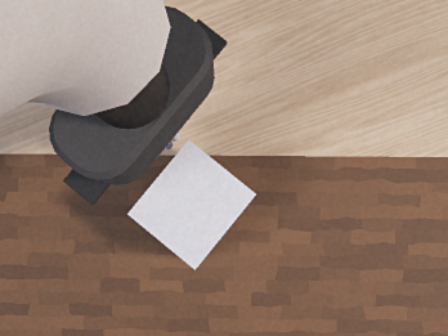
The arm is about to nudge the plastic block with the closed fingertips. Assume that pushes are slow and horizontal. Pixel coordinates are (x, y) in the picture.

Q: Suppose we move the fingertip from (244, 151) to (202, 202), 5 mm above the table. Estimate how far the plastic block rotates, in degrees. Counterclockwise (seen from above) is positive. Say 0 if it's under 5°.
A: 0
